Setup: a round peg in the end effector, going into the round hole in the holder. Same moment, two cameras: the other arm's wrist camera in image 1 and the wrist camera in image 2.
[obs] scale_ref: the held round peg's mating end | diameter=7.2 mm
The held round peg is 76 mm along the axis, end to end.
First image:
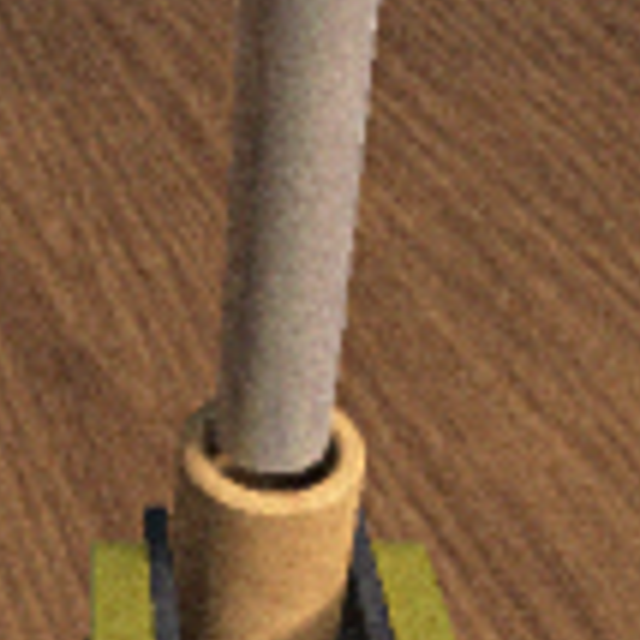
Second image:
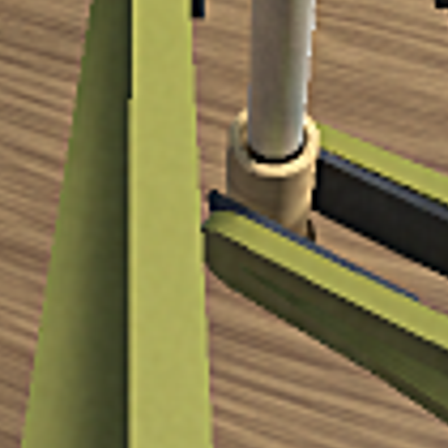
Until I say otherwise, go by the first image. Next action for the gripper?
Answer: It's lined up and straight, so push it straight in.
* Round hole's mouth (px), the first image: (272, 443)
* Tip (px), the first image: (269, 445)
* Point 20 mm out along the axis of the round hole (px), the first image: (299, 176)
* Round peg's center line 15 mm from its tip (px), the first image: (287, 248)
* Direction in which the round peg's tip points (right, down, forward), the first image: [0.02, 0.66, 0.75]
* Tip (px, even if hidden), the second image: (274, 138)
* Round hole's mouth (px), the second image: (273, 136)
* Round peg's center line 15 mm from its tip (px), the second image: (279, 67)
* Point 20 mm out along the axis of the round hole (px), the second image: (281, 40)
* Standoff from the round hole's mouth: 0.2 mm
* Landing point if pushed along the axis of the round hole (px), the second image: (274, 139)
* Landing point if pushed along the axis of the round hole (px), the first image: (269, 447)
